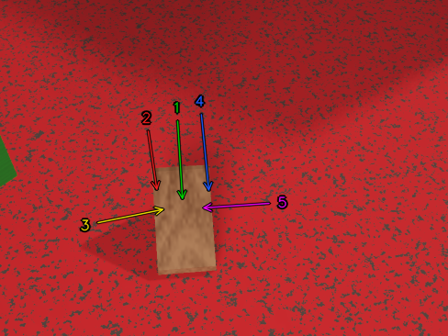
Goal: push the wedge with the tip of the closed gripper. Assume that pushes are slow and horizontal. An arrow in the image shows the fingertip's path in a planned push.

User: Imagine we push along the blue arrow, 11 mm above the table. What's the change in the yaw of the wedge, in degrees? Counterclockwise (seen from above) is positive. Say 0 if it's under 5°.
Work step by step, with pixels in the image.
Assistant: The push goes from [201, 114] to [208, 189].
In the image, it goes mostly down.
The center of mass is at [183, 215]. Projected to the push's height, it's at [183, 210].
The push's line passes right of the center of mass.
Pushing down, right of the center of mass, turns it clockwise.
Answer: -34
